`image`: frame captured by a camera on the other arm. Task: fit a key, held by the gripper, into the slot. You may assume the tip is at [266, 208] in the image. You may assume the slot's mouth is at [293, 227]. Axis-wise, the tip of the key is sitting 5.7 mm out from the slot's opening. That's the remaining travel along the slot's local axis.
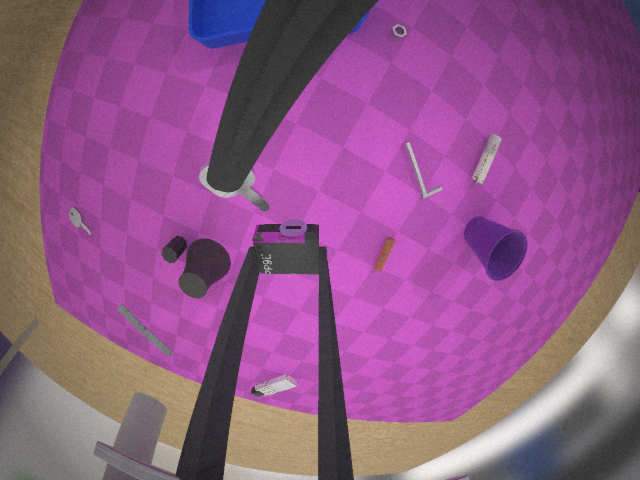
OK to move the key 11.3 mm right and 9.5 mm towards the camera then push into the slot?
No. Tilt the key's rear end 29° right and 17° away from the camera, pivoting on its tip. Turn it 7° clockwise, as seen from its rear end. Then make that move, and slide it straight in.
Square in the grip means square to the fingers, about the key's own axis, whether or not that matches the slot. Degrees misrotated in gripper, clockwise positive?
-10°
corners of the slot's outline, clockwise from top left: [286, 226], [301, 225], [300, 229], [285, 229]
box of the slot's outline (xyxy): [285, 225, 301, 229]
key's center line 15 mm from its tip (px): [247, 192]
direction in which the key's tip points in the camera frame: [0.42, 0.39, 0.82]
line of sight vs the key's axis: 49°
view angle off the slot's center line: 51°
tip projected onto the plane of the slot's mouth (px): [268, 218]
